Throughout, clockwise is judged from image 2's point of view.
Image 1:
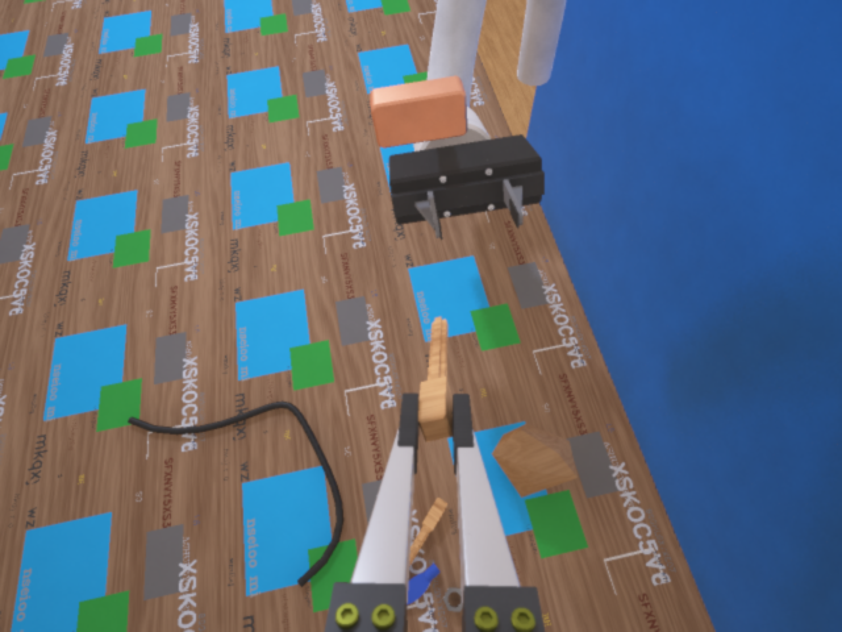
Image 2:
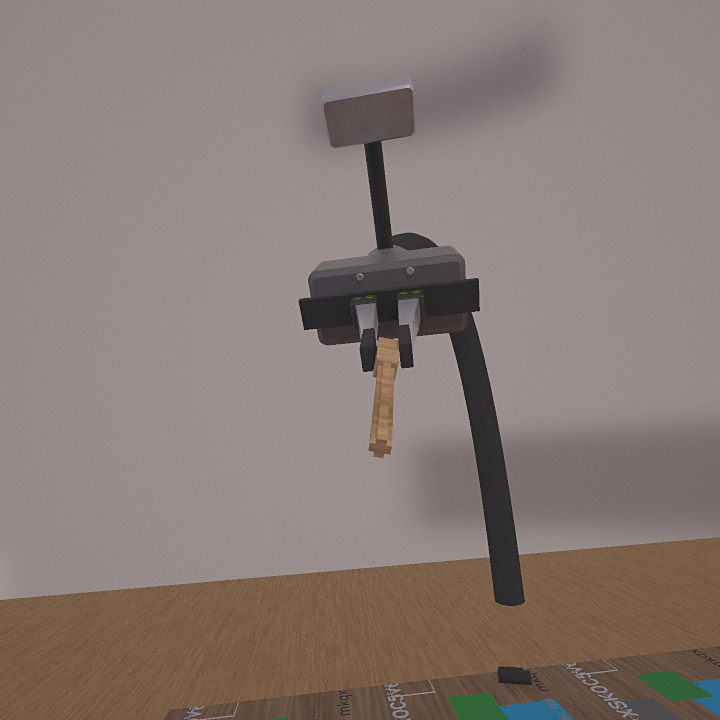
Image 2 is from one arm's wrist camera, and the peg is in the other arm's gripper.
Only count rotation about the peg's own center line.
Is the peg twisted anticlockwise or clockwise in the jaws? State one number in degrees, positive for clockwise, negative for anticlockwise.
16.7
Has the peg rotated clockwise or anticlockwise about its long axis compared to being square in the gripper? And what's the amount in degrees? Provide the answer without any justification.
Clockwise, 16.7 deg
